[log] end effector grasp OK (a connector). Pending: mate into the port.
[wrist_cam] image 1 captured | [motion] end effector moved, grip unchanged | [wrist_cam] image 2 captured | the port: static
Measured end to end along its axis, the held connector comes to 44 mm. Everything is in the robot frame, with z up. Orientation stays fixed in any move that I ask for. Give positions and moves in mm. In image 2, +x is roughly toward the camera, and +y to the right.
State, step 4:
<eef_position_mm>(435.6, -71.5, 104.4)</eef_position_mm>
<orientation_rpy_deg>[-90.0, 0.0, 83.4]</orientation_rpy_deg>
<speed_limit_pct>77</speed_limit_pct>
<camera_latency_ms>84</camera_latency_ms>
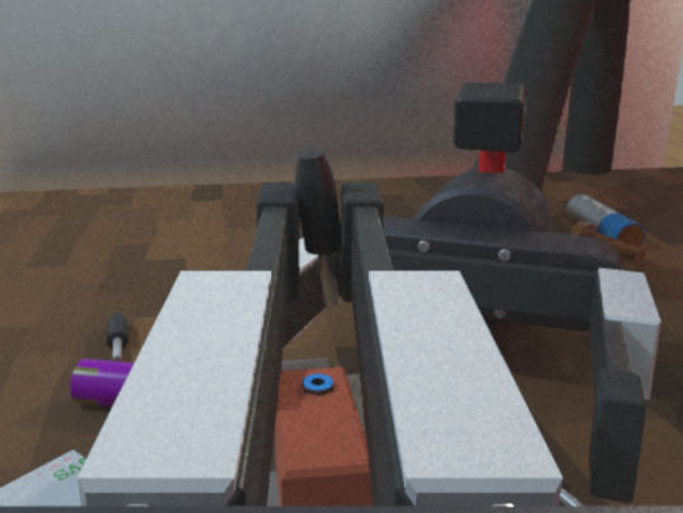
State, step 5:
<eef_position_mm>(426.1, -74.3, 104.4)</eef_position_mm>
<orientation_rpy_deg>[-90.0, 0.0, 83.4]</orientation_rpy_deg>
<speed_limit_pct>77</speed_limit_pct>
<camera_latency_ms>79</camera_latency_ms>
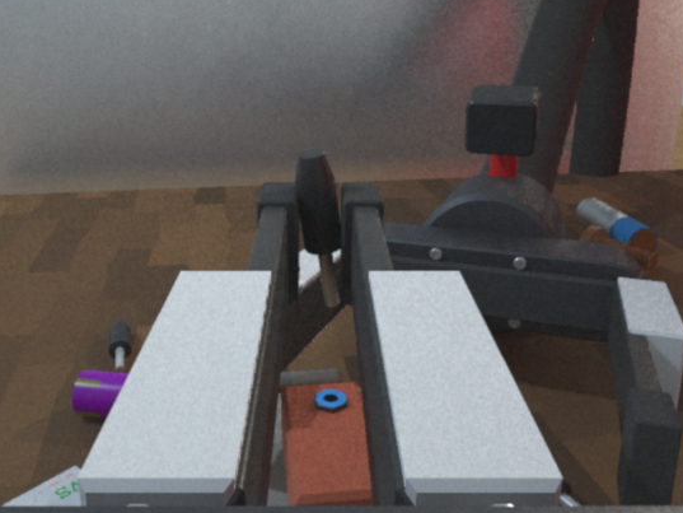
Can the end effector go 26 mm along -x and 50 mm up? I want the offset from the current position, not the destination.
(-26.0, 0.0, 50.0)
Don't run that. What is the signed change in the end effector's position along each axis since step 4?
(-9.5, -2.8, 0.0)
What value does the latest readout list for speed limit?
77%
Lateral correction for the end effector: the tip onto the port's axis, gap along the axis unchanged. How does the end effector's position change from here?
(-5.5, 0.4, 0.0)
